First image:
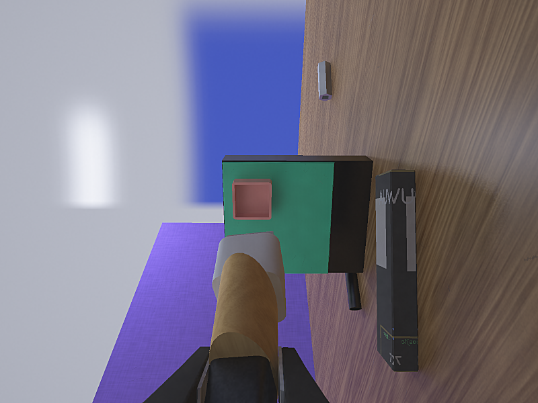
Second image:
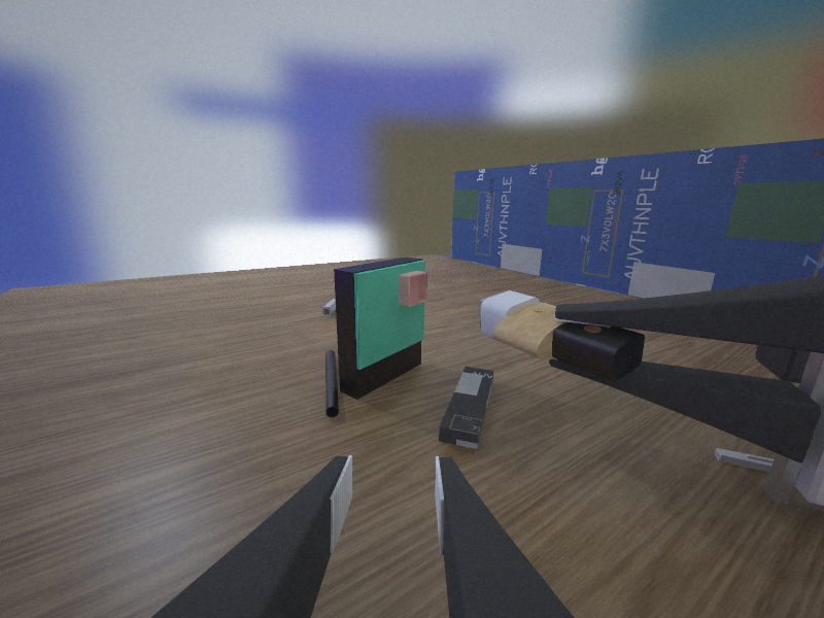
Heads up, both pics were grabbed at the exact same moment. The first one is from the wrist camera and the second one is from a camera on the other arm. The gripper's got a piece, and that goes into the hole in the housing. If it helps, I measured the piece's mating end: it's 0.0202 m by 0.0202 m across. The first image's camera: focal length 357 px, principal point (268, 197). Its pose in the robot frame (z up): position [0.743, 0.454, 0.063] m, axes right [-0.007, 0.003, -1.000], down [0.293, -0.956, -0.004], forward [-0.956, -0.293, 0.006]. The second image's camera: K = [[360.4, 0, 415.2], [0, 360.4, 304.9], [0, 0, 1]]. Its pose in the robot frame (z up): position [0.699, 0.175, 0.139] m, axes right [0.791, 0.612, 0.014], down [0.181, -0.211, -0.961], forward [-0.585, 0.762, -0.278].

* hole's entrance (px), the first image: (251, 201)
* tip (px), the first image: (253, 249)
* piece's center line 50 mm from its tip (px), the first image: (246, 356)
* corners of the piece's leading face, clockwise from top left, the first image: (227, 235), (272, 230), (277, 262), (236, 266)
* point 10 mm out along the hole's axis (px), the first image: (251, 206)
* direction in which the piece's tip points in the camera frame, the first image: [0.01, -0.58, 0.81]
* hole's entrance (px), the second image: (418, 289)
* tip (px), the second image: (490, 310)
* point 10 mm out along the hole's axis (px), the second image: (428, 291)
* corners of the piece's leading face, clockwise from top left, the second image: (478, 300), (500, 292), (500, 319), (480, 327)
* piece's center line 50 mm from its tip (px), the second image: (555, 332)
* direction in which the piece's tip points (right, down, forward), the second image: [-0.55, -0.24, 0.80]
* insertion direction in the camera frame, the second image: [-0.79, -0.18, 0.58]
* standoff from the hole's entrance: 62.0 mm
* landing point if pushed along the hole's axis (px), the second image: (416, 294)
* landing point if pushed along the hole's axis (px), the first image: (258, 205)
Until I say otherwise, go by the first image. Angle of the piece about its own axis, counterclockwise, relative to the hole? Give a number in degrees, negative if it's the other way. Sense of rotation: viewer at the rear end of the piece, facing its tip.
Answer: +8
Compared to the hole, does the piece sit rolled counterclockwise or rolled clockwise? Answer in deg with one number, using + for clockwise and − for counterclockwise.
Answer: -8
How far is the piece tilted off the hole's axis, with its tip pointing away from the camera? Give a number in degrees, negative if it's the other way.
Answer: -18
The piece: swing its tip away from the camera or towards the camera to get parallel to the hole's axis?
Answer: away
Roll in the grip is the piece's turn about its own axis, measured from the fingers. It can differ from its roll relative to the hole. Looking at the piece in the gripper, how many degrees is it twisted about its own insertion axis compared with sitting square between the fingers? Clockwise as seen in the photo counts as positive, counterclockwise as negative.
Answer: -8°
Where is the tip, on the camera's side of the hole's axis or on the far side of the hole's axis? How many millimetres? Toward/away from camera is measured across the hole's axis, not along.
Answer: far side, 1.9 mm
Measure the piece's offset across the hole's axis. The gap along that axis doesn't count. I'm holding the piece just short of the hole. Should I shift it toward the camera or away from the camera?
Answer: I should shift it toward the camera.
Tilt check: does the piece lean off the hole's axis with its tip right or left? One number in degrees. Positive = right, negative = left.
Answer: -2
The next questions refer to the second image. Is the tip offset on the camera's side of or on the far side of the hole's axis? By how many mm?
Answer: camera's side, 1.2 mm
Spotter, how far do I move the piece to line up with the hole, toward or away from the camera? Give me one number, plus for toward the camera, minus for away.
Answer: -1.2 mm
